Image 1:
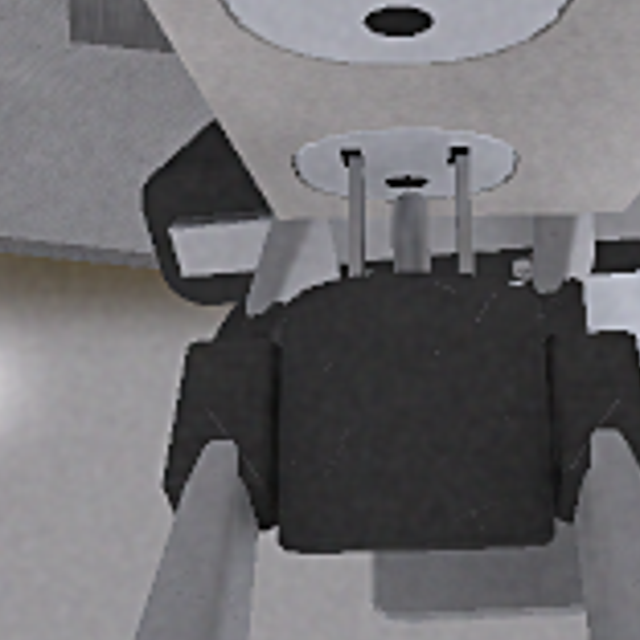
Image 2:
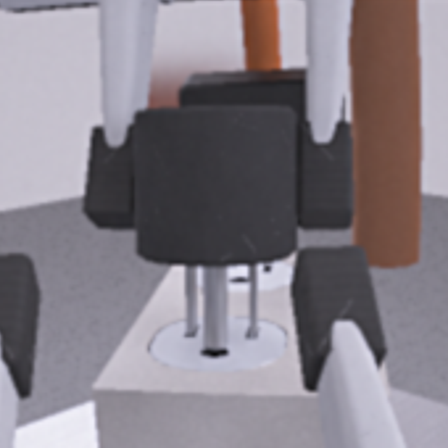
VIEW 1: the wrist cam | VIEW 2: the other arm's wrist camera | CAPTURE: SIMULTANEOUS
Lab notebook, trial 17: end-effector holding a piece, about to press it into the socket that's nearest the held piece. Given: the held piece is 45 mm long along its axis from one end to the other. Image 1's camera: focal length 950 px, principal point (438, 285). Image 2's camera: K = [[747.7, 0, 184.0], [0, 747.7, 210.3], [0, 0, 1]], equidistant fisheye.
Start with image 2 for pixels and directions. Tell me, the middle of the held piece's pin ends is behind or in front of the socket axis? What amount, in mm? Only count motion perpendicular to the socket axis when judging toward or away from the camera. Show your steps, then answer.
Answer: Image 2: leading end at (219, 339), socket at (218, 341)
Image 1: leading end at (409, 181), socket at (406, 169)
Let g be the gap along the axis, d the offset away from image 2's camera, and s the offset to the right in image 2
s ≈ 0.1 mm
In image 2 it looks 0.3 mm out along the axis: 0.93 g + 0.37 d = 0.3
In image 1 it looks 1.5 mm out along the axis: 0.96 g - 0.29 d - 0.04 s = 1.5
Solving: g = 1.0 mm, d = -1.8 mm
Answer: in front, 1.8 mm
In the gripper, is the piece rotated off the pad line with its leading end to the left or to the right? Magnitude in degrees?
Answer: 0°
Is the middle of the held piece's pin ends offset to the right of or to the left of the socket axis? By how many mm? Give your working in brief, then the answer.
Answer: Leading end at (219, 339), socket at (218, 341)
Gap along the axis ≈ 1.1 mm
Pushed straight in, it lands at (219, 344)
Its miss has a component of 0.7 px to the right
Scale that way ≈ 5.01 px/mm
Offset = 0.7 / 5.01 = 0.1 mm
Answer: right, 0.1 mm
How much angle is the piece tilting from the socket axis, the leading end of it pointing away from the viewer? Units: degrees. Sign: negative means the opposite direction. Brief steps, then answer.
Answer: If it were straight, the piece would be seen about 68° from end-on
It's seen about 75° from end-on
Its tail end leans 75 - 68 = 7° away from the viewer, so its leading end points toward the viewer
Answer: -7
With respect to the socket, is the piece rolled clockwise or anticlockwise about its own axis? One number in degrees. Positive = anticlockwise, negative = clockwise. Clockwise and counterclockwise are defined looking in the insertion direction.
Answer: 0
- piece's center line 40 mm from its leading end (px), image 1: (416, 503)
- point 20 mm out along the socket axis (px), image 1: (409, 327)
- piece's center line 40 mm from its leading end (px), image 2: (216, 135)
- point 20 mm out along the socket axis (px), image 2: (216, 244)
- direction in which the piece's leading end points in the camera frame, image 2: [0.02, 1.00, 0.09]
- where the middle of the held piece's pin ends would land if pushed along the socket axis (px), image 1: (409, 173)
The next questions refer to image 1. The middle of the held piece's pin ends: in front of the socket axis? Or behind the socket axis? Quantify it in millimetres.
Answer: behind, 1.7 mm
